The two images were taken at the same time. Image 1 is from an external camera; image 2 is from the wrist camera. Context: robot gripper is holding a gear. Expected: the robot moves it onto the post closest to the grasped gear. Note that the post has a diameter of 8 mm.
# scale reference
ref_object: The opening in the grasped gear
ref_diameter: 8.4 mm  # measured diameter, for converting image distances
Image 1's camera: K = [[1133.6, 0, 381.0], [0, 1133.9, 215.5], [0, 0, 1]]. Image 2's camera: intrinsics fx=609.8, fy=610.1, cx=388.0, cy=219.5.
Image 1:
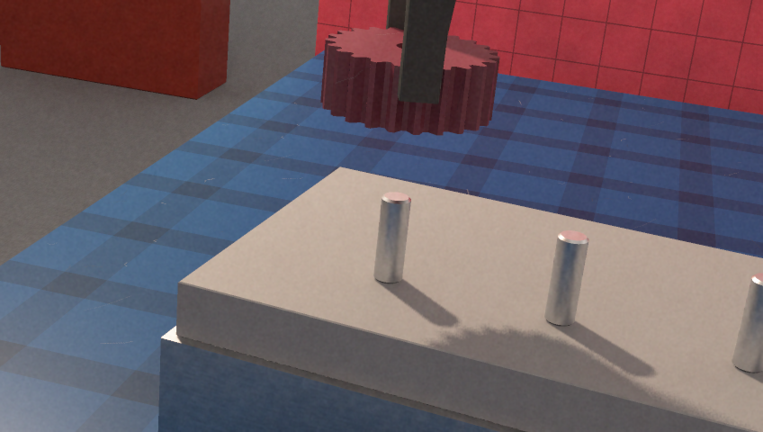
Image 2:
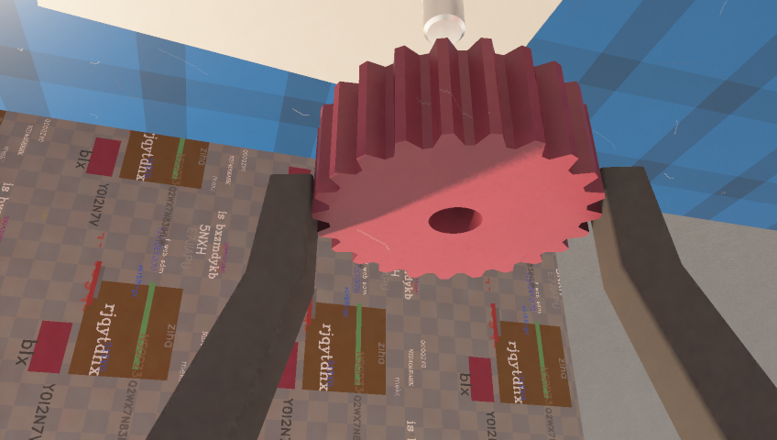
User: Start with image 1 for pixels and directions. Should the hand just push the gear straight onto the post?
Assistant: Yes. It's lined up and straight, so guide it straight on.
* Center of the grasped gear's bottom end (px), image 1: [406, 109]
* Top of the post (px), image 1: [396, 196]
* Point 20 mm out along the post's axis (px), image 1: [404, 124]
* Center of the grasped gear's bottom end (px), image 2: [450, 136]
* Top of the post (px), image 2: [444, 33]
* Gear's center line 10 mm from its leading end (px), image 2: [453, 185]
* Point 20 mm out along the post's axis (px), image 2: [449, 116]
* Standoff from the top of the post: 2.4 cm
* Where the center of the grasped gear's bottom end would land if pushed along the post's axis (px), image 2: [443, 33]
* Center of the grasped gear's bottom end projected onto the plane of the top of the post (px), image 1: [396, 196]
